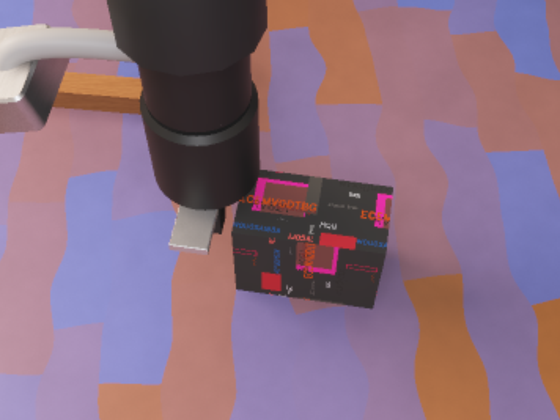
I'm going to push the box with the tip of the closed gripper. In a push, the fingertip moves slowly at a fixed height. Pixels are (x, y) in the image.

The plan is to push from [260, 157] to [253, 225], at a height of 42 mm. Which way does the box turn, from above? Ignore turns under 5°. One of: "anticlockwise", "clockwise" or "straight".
anticlockwise
